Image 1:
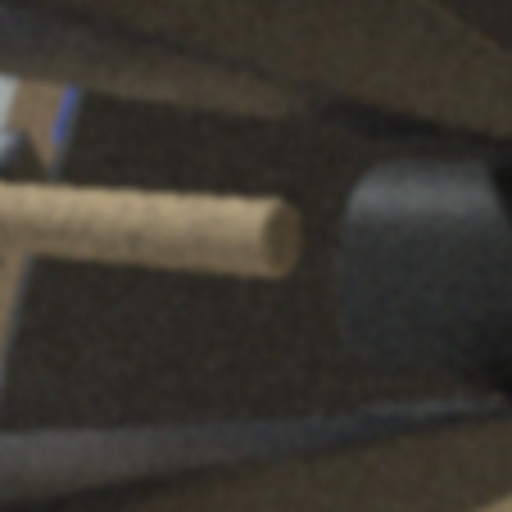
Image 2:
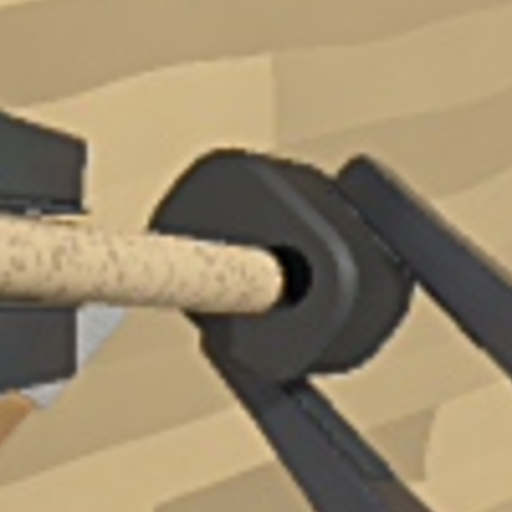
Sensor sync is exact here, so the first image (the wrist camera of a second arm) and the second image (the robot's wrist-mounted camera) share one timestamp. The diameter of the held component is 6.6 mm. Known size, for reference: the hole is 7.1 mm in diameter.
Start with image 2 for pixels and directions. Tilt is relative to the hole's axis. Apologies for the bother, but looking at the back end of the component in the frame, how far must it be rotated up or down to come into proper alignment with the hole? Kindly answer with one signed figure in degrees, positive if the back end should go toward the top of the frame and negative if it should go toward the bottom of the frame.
-1.5°

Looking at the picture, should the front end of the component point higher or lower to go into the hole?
higher

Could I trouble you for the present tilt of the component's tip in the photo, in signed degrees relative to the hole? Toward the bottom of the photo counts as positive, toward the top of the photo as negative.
+1.5°

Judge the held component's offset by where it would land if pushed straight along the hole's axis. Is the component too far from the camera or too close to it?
Too close to the camera, by 1.2 mm.

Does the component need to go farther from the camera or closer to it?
Farther from the camera, by 1.2 mm.

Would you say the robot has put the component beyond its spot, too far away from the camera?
No
